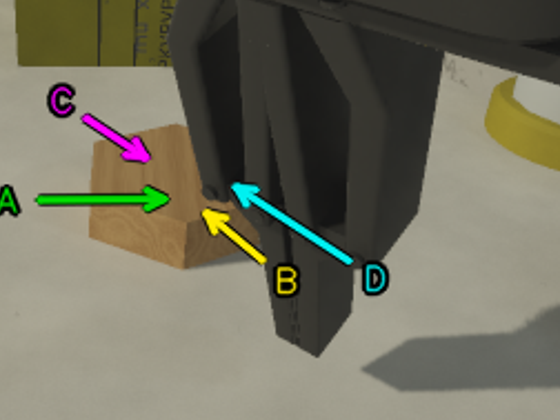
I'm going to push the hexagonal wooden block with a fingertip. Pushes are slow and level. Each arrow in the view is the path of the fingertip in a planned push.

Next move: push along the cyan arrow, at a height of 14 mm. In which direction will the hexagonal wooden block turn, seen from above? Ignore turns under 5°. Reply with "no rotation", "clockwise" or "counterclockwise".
counterclockwise

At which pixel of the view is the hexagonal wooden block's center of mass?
(179, 190)

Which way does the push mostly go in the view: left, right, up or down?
left
